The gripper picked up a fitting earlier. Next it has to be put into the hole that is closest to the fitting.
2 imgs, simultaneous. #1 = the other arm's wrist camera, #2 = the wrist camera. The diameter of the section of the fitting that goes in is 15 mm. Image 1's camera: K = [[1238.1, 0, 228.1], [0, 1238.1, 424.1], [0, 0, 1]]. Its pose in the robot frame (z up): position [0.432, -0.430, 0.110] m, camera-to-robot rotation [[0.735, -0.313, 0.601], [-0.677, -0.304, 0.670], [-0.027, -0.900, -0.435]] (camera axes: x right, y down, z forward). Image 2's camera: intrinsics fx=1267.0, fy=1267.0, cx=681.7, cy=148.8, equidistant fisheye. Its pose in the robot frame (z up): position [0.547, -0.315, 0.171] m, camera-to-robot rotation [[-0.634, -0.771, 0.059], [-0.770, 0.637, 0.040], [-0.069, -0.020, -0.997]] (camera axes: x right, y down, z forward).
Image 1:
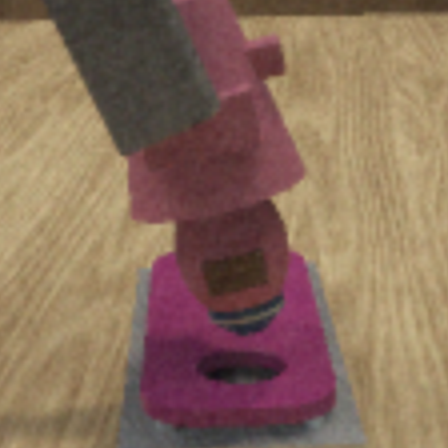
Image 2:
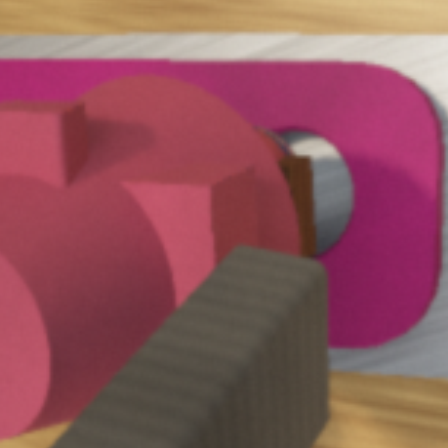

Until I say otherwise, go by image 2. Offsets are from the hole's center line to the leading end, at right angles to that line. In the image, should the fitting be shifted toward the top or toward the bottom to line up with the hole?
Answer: Toward the bottom
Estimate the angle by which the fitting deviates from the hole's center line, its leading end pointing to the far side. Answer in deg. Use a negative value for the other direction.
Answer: -3.0
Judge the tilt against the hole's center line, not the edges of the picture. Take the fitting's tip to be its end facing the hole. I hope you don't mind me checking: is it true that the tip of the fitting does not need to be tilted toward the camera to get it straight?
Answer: Yes
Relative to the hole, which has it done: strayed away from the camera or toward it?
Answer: away
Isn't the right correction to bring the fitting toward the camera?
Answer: Yes
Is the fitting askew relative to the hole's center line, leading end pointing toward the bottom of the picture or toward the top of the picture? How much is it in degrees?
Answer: Up, 11.9 deg
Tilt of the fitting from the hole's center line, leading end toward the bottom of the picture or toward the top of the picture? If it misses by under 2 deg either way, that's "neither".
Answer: Up
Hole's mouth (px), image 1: (242, 365)
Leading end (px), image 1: (251, 328)
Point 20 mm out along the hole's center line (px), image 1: (239, 268)
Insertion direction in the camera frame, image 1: [0.03, 0.90, 0.44]
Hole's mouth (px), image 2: (291, 195)
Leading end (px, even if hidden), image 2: (264, 179)
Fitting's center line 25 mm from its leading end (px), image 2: (169, 227)
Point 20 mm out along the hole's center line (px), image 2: (229, 197)
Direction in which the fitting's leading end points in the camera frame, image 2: [0.11, -0.19, 0.98]
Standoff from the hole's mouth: 7.4 mm
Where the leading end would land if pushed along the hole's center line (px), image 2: (285, 178)
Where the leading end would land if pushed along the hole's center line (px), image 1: (252, 363)
